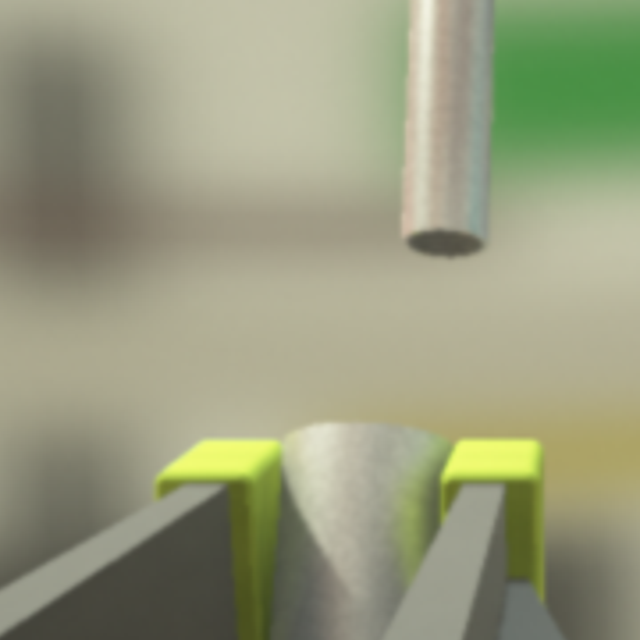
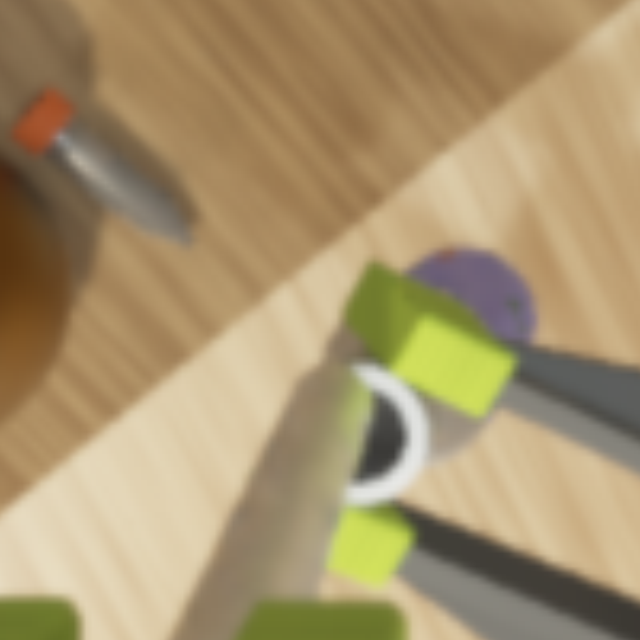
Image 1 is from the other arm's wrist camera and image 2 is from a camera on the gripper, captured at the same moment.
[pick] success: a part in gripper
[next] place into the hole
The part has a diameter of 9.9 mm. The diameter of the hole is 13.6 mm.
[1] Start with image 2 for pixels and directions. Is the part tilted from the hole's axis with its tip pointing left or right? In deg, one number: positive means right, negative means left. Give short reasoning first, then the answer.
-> Tip at [331, 403]
50 mm back along its center line: [298, 489]
If it were straight, that would be at [257, 471]
The difference has a component of 39.9 px right
At about 9.9 px/mm, that's 39.9 / 9.9 = 4.0 mm
Its back end leans asin(4.0 / 50) = 5° that way, so its tip points left
Final answer: -5
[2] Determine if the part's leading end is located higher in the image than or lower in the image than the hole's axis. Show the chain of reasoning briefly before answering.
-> Tip at [331, 403], hole at [358, 435]
Gap along the axis ≈ 25.5 mm
Pushed straight in, it lands at [360, 376]
Its miss has a component of 58.6 px up in the image
Scale that way ≈ 7.56 px/mm
Offset = 58.6 / 7.56 = 7.8 mm
Final answer: higher
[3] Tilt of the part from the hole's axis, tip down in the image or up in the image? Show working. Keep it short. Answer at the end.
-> Tip at [331, 403]
50 mm back along its center line: [298, 489]
If it were straight, that would be at [257, 471]
The difference has a component of 17.5 px down in the image
At about 9.85 px/mm, that's 17.5 / 9.85 = 1.8 mm
Its back end leans asin(1.8 / 50) = 2° that way, so its tip points up in the image
Final answer: up
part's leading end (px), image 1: [445, 243]
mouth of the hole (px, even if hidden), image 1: [369, 448]
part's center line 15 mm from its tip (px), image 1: [449, 122]
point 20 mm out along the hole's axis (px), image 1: [378, 275]
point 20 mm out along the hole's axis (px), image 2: [335, 459]
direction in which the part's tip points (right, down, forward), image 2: [-0.02, -0.24, 0.97]
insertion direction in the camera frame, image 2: [0.06, -0.21, 0.98]
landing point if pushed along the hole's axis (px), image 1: [438, 457]
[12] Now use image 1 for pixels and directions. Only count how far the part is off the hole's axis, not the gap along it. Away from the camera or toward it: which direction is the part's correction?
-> Toward the camera.
